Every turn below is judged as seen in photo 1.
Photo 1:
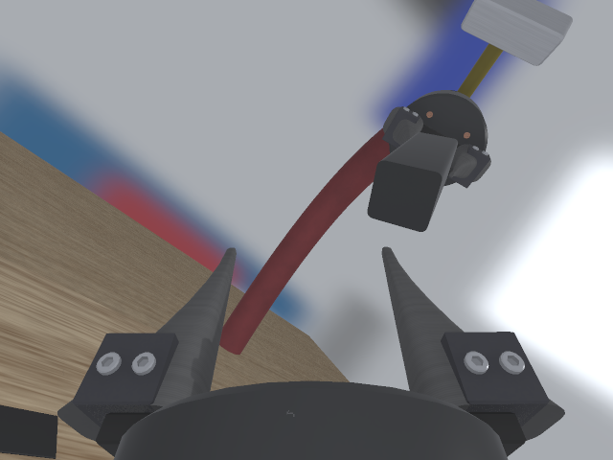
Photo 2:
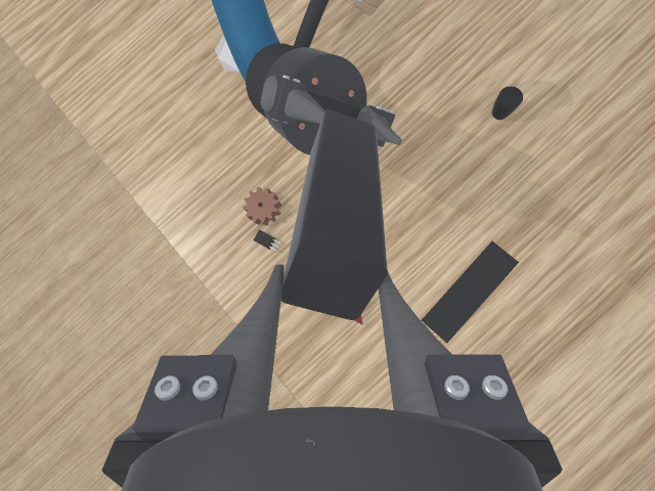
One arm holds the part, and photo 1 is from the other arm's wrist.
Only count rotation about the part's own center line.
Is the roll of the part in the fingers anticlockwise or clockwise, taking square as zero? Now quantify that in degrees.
Anticlockwise, 19°
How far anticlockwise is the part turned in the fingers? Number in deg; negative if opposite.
19
